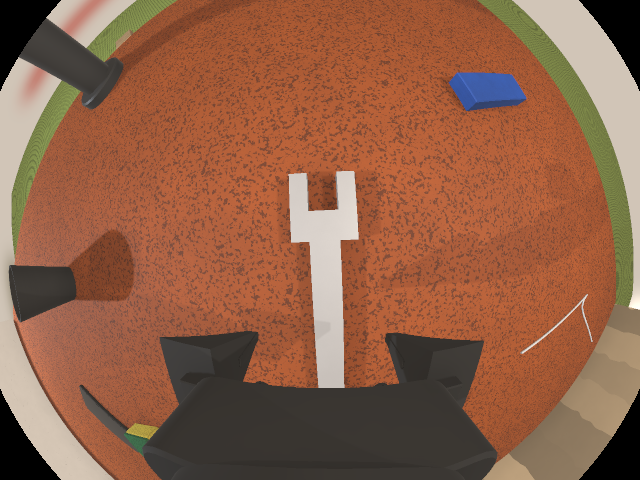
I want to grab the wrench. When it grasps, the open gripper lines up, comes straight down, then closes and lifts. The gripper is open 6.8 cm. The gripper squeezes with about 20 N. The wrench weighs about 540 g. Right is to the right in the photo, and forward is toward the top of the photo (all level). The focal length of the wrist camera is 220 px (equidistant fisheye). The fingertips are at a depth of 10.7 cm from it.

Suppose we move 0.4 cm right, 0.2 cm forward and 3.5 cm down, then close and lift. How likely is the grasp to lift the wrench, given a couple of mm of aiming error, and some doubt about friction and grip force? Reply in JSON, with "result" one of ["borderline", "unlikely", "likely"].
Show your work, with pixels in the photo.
Open fingertips: (278, 312) and (377, 312)
Their height above the table: 1.7 cm
Way in: clear.
Between the pads: nothing. They close 0.5 cm short of it.
Answer: {"result": "unlikely"}
